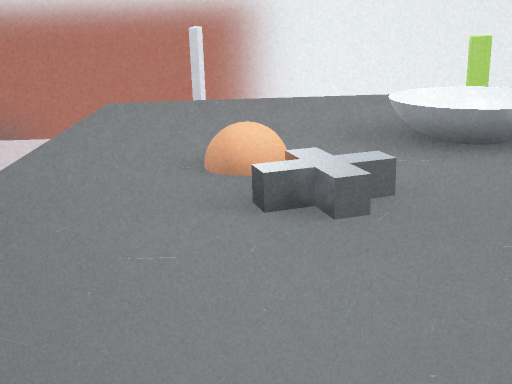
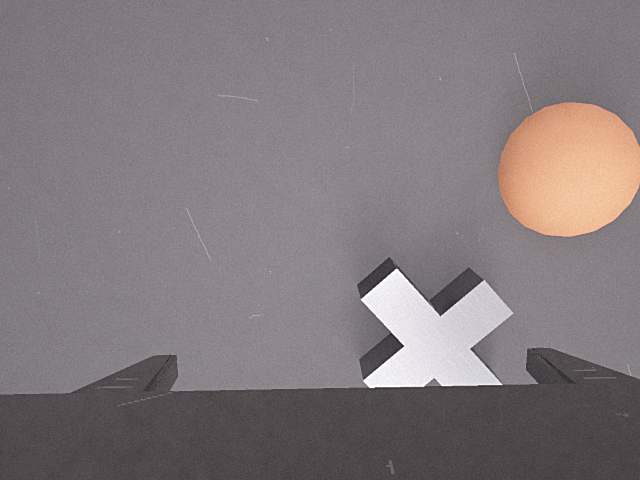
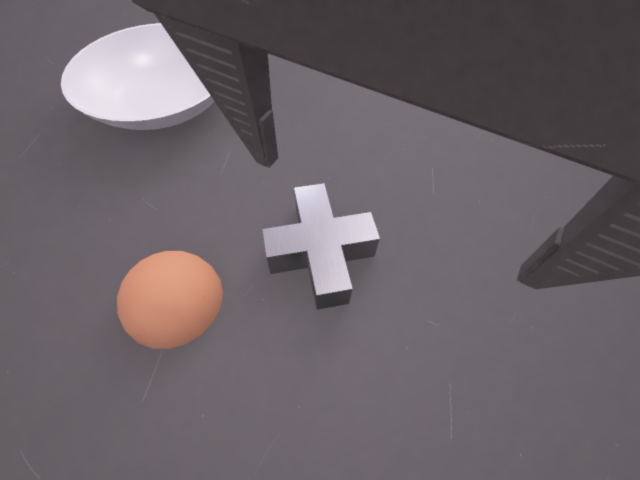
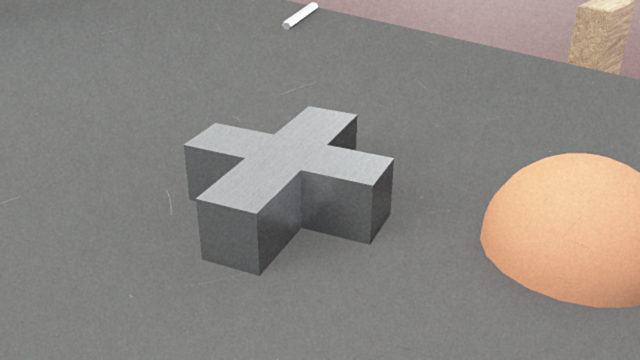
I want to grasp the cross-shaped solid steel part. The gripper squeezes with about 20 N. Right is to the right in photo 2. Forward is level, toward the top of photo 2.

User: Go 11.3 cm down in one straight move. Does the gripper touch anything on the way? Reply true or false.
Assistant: false
